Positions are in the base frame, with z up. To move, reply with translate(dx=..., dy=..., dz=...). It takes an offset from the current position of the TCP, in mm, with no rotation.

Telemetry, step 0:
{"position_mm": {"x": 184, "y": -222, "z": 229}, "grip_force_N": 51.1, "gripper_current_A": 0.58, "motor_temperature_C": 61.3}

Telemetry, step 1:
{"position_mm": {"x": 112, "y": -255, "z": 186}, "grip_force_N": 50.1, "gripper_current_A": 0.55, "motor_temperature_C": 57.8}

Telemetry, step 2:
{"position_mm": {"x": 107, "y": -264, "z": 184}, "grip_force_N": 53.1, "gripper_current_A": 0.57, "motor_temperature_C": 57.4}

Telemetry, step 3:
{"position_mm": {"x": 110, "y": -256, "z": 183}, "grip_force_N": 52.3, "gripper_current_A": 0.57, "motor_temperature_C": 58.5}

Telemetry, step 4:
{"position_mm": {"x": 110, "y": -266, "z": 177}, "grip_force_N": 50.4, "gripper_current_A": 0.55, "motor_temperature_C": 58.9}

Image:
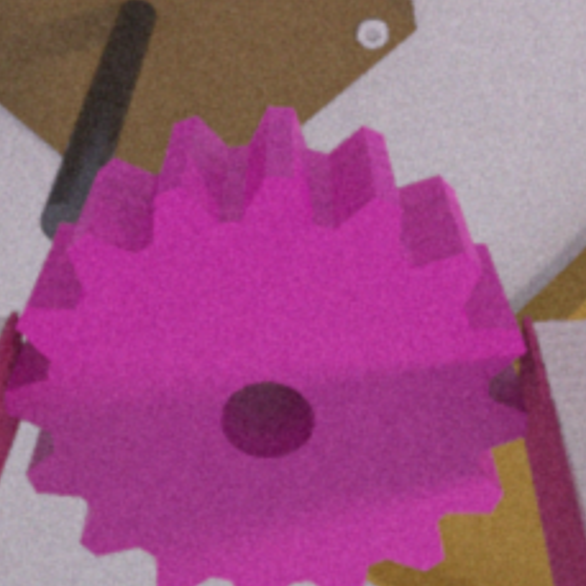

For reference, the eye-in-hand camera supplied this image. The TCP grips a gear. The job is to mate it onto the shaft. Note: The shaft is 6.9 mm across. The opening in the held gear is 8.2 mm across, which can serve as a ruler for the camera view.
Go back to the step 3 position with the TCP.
translate(dx=0, dy=10, dz=6)
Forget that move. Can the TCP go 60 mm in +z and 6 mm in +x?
translate(dx=6, dy=0, dz=60)
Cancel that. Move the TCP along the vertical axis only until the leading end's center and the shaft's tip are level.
translate(dx=0, dy=0, dz=-30)
